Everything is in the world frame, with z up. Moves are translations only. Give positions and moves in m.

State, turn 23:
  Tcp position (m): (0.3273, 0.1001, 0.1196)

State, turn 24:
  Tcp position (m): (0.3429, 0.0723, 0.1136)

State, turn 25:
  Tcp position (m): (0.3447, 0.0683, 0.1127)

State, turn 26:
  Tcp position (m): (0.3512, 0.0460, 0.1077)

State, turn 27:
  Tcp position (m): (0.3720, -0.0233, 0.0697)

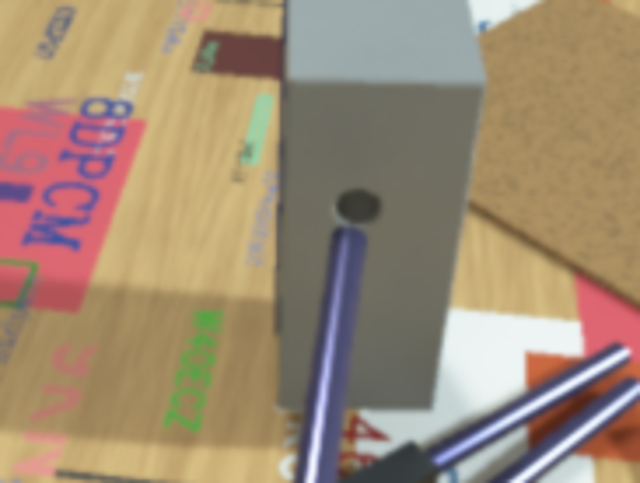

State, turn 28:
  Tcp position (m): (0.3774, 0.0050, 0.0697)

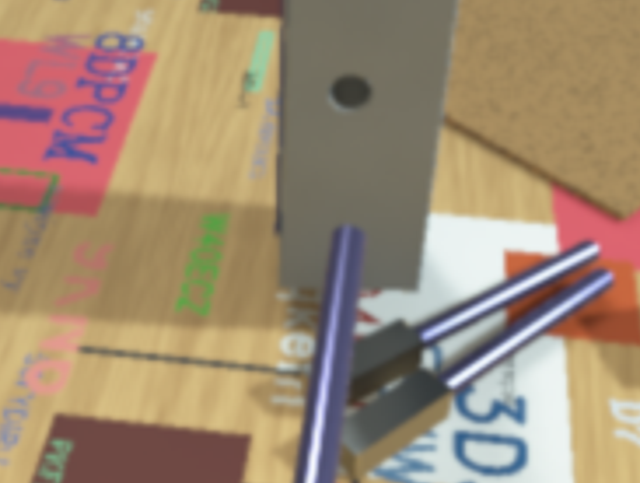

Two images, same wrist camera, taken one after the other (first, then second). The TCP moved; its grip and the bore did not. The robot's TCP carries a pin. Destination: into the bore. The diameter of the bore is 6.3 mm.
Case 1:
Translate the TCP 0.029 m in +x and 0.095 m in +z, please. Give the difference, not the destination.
(0.0290, 0.0000, 0.0950)

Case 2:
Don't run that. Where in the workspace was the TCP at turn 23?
(0.3273, 0.1001, 0.1196)
